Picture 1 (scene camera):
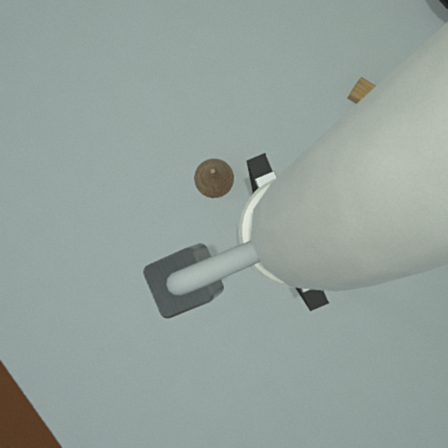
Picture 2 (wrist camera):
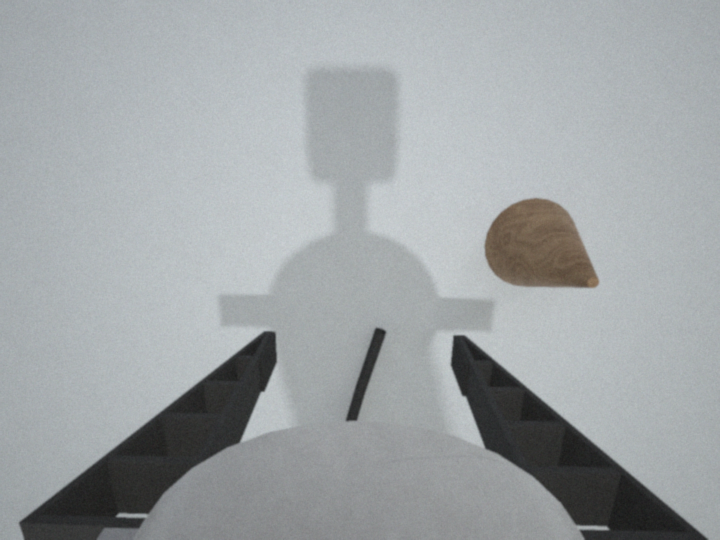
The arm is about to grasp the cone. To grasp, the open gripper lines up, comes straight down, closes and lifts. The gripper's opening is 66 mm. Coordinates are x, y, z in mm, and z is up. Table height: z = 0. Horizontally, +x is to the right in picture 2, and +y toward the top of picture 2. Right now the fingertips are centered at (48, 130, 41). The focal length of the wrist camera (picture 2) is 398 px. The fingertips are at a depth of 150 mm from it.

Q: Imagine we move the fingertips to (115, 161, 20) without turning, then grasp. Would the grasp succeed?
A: Yes.

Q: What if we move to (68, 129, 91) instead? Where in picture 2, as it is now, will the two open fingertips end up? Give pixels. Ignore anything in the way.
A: (310, 447) and (569, 453)

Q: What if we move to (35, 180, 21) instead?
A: (247, 207) and (417, 209)

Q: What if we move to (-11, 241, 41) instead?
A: (54, 7) and (277, 9)

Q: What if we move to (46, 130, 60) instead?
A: (257, 373) and (456, 378)
